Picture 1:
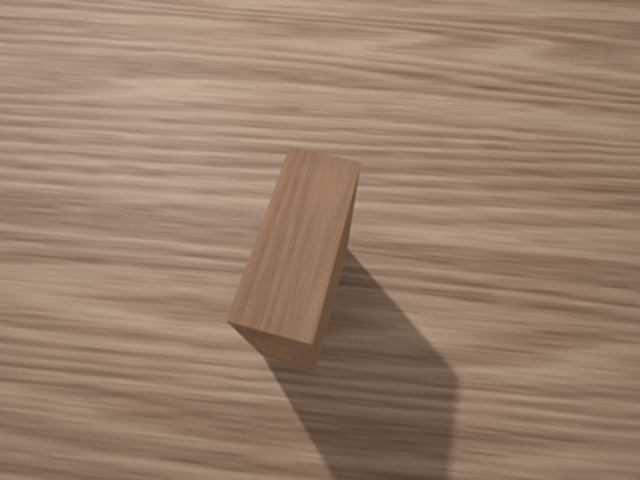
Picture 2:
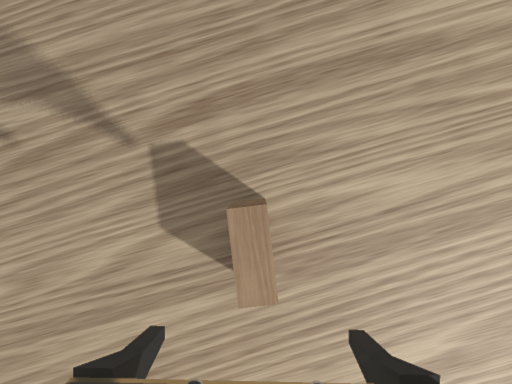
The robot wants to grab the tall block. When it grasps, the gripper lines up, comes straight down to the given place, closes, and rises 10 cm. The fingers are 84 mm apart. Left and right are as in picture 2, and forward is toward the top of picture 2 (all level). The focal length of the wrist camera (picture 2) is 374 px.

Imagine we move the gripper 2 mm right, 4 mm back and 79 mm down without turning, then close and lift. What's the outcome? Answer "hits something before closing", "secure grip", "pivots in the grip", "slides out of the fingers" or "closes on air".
closes on air
